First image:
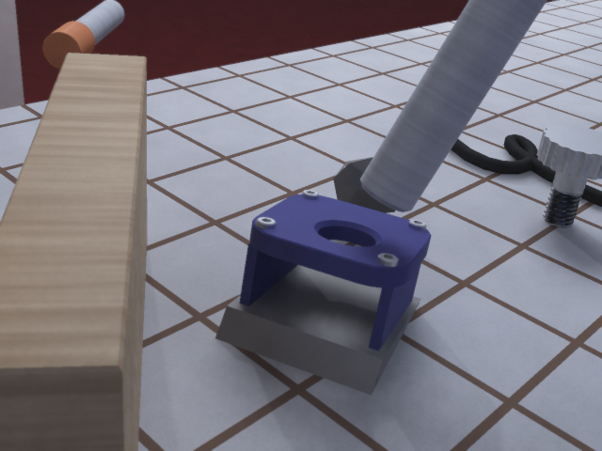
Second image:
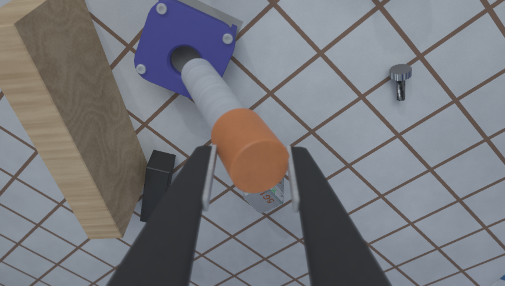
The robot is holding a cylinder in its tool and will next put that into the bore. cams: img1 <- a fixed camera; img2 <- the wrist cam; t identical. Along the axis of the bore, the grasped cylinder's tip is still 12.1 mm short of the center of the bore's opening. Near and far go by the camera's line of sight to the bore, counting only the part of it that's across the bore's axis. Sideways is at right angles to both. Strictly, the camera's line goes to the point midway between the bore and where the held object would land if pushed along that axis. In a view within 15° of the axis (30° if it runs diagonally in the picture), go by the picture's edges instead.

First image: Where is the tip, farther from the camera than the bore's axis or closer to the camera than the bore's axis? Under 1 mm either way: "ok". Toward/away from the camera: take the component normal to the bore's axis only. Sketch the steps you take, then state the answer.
The first image: tip at [383, 198], bore at [347, 232]
The second image: tip at [197, 73], bore at [185, 62]
Let g be the gap along the axis, d the offset away from the first image's camera, and s the offset to the right in the first image
s ≈ 7.7 mm
In the first image it looks 11.3 mm out along the axis: 0.94 g + 0.34 d - 0.01 s = 11.3
In the second image it looks 2.3 mm out along the axis: 0.35 g - 0.9 d - 0.26 s = 2.3
Solving: g = 12.1 mm, d = -0.1 mm
So: ok

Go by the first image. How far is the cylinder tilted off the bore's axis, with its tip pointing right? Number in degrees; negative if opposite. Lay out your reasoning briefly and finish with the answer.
Tip at [383, 198]
50 mm back along its center line: [486, 34]
If it were straight, that would be at [424, 11]
The difference has a component of 67.0 px right
At about 4.01 px/mm, that's 67.0 / 4.01 = 16.7 mm
Its tail end leans asin(16.7 / 50) = 20° that way, so its tip points left
So: -20

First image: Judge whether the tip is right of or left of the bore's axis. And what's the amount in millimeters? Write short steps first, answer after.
Tip at [383, 198], bore at [347, 232]
Gap along the axis ≈ 12.1 mm
Pushed straight in, it lands at [374, 238]
Its miss has a component of 27.6 px right
Scale that way ≈ 3.58 px/mm
Offset = 27.6 / 3.58 = 7.7 mm
So: 7.7 mm right

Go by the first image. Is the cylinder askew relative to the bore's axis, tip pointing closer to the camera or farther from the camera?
Closer
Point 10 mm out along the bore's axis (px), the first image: [354, 199]
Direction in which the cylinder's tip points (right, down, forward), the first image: [-0.49, 0.82, 0.30]
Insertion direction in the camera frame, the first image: [-0.16, 0.92, 0.35]
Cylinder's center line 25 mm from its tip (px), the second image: [209, 91]
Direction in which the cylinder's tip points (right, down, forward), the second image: [-0.34, -0.47, 0.82]
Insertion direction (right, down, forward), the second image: [0.00, -0.49, 0.87]
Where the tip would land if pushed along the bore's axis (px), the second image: [199, 65]

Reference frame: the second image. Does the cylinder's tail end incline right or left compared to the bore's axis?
Right
